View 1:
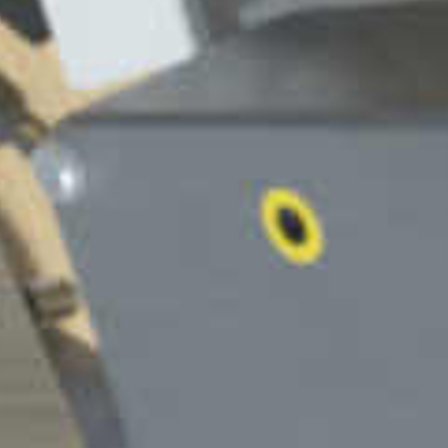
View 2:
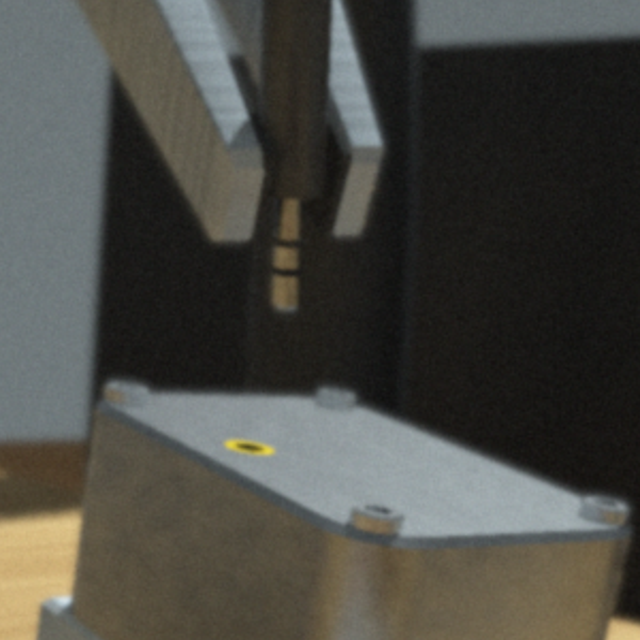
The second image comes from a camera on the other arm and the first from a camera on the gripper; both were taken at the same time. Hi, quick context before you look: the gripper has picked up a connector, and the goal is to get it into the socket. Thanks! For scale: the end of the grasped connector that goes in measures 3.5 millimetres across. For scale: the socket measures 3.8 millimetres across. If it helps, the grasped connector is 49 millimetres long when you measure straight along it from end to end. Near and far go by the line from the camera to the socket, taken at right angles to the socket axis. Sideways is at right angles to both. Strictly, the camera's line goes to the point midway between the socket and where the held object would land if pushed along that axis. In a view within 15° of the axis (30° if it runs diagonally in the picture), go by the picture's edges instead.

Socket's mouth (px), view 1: [291, 225]
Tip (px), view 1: [72, 295]
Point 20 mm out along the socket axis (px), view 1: [108, 325]
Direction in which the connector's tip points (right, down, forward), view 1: [0.90, -0.17, 0.41]
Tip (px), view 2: [286, 307]
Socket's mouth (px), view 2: [249, 447]
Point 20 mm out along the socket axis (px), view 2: [274, 293]
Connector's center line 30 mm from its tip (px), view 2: [295, 50]
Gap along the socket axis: 19.2 mm
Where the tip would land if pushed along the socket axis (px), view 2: [262, 459]
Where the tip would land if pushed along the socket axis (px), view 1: [244, 204]

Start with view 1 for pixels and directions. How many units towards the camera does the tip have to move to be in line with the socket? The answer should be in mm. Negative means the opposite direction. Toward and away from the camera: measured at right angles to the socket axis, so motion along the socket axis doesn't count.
+4.4

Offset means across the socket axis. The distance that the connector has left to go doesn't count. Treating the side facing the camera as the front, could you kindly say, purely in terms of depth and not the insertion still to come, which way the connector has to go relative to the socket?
Toward the front

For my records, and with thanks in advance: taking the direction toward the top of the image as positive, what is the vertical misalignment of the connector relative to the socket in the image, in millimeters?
+3.4 mm

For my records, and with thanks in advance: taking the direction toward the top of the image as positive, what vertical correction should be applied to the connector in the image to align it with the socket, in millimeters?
-3.4 mm

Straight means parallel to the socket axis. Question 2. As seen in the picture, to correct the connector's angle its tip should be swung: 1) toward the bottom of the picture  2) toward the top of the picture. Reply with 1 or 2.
2

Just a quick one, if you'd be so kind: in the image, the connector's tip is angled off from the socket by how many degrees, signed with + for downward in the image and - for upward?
+11°

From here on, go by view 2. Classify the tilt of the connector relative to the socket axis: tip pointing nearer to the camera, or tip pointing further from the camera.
Further

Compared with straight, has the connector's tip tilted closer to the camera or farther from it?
Farther from the camera.
